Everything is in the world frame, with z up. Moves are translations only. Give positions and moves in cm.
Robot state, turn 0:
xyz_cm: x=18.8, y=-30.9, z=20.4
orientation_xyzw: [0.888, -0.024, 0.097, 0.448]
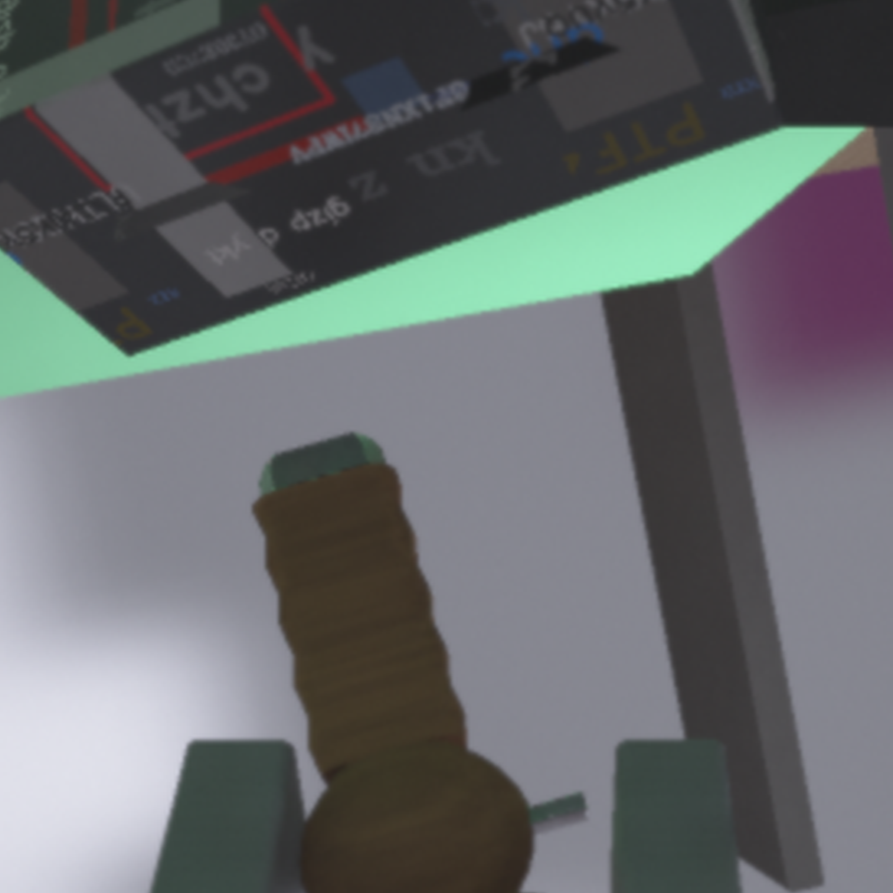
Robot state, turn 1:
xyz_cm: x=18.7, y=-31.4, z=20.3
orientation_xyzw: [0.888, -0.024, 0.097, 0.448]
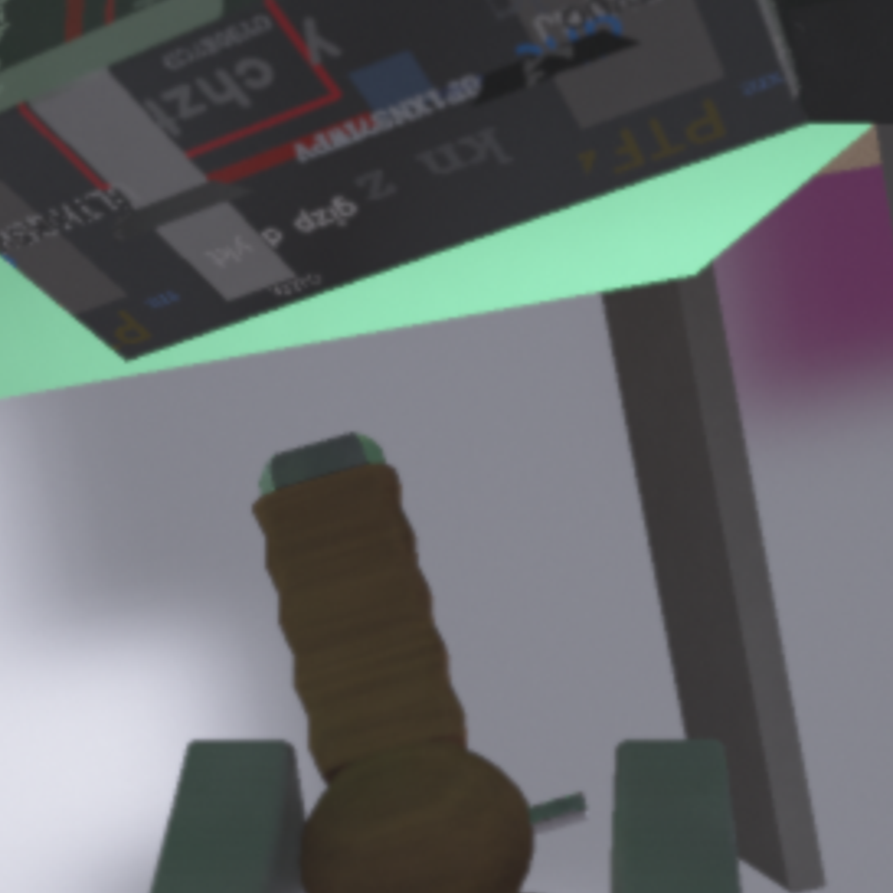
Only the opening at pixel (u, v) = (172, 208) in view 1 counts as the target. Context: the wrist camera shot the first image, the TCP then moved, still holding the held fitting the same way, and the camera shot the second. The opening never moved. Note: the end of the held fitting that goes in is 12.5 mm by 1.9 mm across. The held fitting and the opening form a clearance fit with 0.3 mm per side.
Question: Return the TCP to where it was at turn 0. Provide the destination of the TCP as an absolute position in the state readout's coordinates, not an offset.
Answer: x=18.8, y=-30.9, z=20.4
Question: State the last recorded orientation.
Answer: [0.888, -0.024, 0.097, 0.448]
